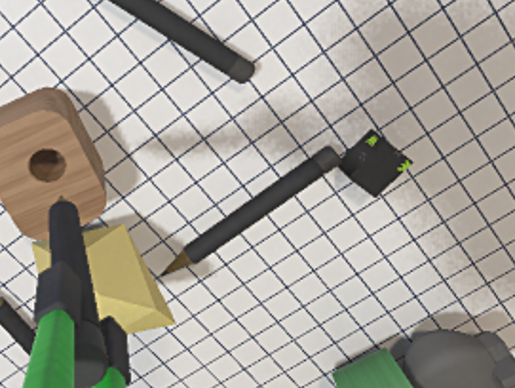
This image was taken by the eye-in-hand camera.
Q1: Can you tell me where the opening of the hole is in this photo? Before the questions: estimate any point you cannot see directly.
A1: [47, 166]
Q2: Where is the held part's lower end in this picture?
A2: [61, 196]
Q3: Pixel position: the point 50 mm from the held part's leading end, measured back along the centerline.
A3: [68, 254]
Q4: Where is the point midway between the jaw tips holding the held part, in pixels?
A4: [83, 304]
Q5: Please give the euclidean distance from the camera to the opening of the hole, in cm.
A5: 24.1 cm
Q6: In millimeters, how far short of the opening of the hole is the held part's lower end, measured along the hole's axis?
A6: 28 mm
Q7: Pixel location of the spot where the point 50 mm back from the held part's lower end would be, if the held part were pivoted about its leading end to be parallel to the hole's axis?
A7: [55, 279]
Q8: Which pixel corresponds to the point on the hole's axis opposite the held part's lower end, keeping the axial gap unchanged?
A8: [43, 199]
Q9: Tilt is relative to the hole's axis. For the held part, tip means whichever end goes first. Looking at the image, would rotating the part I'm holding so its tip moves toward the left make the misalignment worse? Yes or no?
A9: Yes
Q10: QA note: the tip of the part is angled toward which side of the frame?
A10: Left
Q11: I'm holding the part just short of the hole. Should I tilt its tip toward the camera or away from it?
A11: Toward the camera.
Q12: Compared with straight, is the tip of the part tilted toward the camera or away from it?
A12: The tip is tilted 10° away from the camera.
